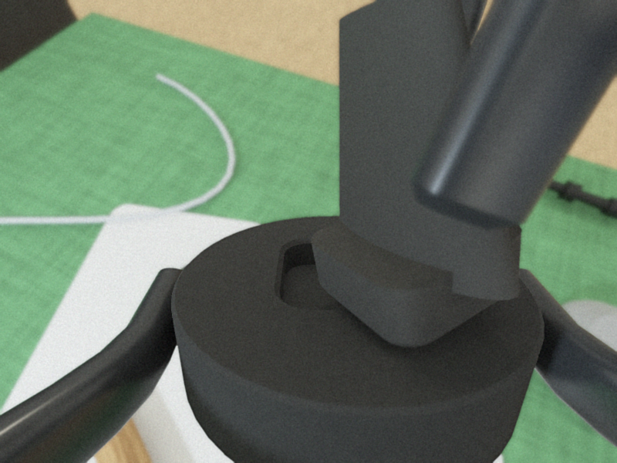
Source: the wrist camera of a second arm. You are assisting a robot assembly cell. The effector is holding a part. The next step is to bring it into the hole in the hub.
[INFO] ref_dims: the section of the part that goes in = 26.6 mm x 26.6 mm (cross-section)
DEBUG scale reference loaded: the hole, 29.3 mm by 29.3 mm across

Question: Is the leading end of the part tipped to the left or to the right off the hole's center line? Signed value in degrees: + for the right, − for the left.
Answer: 11

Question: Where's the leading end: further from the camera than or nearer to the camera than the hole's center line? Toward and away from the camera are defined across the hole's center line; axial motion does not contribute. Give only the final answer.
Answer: nearer
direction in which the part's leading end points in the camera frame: [0.19, 0.90, 0.39]

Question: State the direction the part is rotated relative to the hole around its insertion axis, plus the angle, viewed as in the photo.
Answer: counterclockwise, 28°

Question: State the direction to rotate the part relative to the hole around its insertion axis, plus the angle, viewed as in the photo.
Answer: clockwise, 28°
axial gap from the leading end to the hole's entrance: 3 mm
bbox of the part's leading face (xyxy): [315, 237, 525, 357]

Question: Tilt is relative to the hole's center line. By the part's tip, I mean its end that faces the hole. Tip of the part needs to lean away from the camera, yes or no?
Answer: No

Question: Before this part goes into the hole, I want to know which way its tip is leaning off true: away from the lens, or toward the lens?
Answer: Away from the lens
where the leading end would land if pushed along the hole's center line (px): (408, 297)
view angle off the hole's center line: 63 degrees
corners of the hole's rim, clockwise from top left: (285, 239), (401, 239), (445, 306), (276, 306)
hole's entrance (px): (350, 266)

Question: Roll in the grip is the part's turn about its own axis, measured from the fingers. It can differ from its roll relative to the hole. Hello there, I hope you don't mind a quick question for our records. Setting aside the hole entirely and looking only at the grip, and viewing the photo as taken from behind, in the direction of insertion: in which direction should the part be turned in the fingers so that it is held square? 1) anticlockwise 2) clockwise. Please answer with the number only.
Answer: 2
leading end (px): (410, 283)
